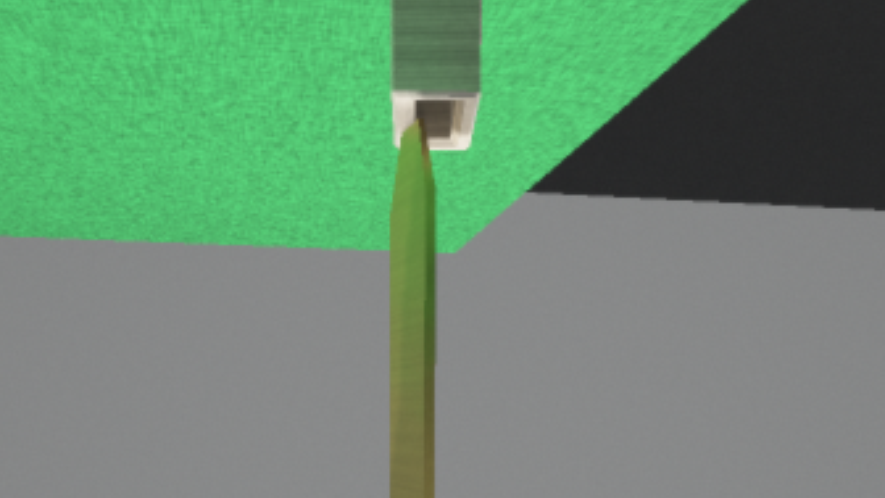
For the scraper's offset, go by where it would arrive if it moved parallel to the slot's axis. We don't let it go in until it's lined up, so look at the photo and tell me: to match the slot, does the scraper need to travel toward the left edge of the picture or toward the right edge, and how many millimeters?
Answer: Toward the right edge, 2.3 mm

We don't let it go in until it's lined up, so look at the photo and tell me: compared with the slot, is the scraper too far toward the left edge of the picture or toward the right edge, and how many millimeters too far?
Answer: Toward the left edge, 2.3 mm
